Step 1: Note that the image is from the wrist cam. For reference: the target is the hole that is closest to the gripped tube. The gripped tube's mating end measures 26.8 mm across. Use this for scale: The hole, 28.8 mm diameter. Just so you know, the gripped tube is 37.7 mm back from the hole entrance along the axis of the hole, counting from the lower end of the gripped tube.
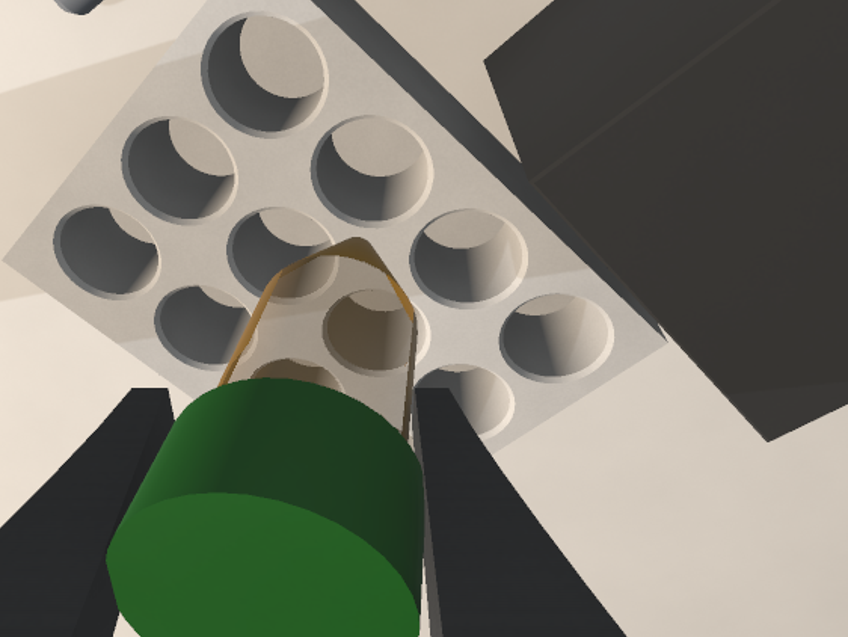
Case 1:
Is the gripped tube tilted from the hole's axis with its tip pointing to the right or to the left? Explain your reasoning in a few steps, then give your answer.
Tip at (357, 251)
50 mm back along its center line: (302, 449)
If it were straight, that would be at (320, 451)
The difference has a component of 18.8 px to the left
At about 7.81 px/mm, that's 18.8 / 7.81 = 2.4 mm
Its back end leans asin(2.4 / 50) = 3° that way, so its tip points to the right
So: right
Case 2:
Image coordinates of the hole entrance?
(371, 174)
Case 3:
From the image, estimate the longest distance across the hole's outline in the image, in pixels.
113
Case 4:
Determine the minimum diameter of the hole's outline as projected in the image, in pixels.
103
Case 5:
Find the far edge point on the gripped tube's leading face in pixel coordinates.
(354, 265)
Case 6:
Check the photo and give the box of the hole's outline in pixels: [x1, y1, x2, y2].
[315, 120, 427, 223]
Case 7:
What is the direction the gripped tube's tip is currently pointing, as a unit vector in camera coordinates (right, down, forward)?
[0.14, -0.42, 0.90]
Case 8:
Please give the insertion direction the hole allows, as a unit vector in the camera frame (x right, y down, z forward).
[0.09, -0.42, 0.90]
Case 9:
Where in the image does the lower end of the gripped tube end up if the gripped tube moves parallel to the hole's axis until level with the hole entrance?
(371, 175)
